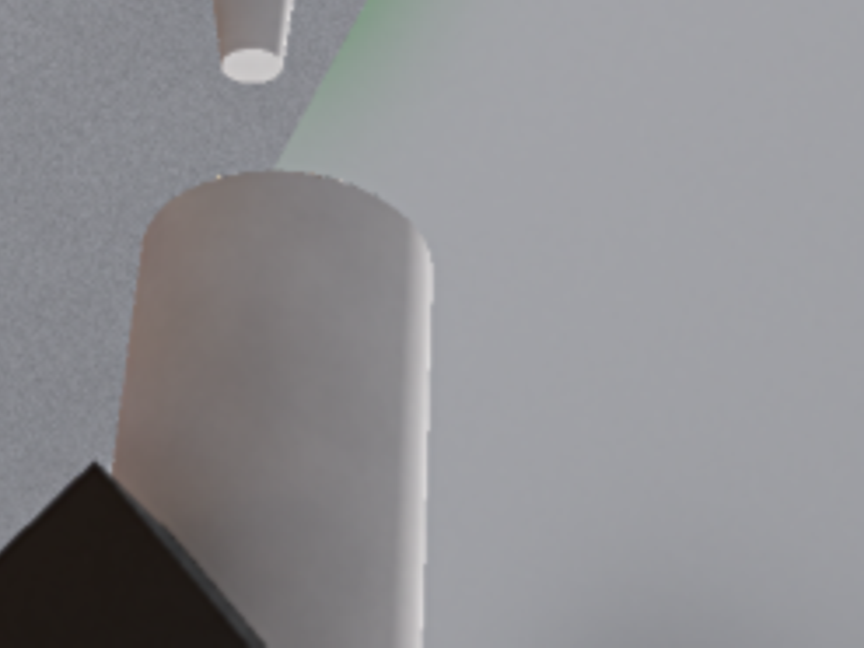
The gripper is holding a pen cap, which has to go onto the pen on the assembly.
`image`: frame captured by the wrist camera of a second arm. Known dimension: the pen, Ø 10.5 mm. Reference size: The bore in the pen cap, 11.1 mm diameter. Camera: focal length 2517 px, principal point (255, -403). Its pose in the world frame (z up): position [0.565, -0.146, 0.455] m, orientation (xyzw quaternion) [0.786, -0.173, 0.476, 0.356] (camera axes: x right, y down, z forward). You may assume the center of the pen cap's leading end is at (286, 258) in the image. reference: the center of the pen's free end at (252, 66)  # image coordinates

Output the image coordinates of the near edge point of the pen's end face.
(251, 49)
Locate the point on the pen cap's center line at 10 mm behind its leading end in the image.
(272, 436)
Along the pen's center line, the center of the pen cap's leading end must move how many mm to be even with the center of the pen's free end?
8.9 mm
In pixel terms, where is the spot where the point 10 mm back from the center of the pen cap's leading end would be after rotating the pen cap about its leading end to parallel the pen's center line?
(287, 449)
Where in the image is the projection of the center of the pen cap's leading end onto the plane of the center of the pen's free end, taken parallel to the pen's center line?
(285, 105)
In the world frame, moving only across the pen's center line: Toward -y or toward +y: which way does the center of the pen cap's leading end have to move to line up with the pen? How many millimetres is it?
+y, 3.5 mm
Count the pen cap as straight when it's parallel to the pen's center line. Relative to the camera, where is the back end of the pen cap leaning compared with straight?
Toward the camera
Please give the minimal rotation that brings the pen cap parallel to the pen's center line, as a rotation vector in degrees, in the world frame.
[3, 5, 6]
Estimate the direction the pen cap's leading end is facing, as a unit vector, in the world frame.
[0.90, -0.12, -0.41]
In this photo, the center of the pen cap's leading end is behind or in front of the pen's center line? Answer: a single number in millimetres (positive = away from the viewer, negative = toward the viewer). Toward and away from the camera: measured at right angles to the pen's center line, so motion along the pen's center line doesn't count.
3.7
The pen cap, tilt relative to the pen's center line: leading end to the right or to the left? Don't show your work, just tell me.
right
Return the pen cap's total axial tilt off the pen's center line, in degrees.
8°
